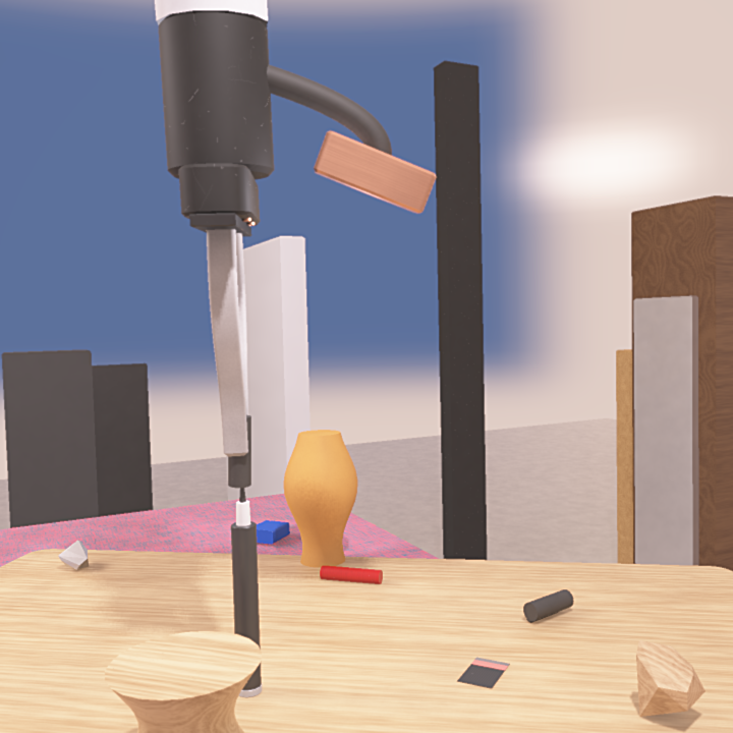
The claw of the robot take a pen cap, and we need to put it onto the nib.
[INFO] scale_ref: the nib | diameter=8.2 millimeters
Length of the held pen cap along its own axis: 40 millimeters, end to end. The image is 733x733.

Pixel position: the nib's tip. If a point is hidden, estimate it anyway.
(242, 487)

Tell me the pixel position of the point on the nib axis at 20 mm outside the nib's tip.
(241, 452)

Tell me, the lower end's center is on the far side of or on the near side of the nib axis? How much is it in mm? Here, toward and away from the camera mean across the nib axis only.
Hard to tell from this view: somewhere between 8.0 mm to the near side and 4.0 mm to the far side. A closer look or another angle would help.

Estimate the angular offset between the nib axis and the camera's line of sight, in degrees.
78

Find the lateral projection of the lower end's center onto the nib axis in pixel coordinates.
(242, 485)

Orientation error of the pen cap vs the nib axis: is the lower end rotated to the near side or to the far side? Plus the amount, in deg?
2° to the far side

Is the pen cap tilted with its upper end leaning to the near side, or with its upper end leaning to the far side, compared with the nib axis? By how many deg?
2° to the near side

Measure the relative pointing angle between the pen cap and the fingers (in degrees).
4

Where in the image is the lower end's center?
(239, 485)

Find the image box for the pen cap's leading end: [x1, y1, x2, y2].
[228, 482, 251, 488]

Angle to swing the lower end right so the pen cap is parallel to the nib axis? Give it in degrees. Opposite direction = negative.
2

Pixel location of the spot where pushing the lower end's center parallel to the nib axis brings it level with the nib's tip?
(239, 487)

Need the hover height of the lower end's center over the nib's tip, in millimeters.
1.2

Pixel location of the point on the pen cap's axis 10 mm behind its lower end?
(239, 468)
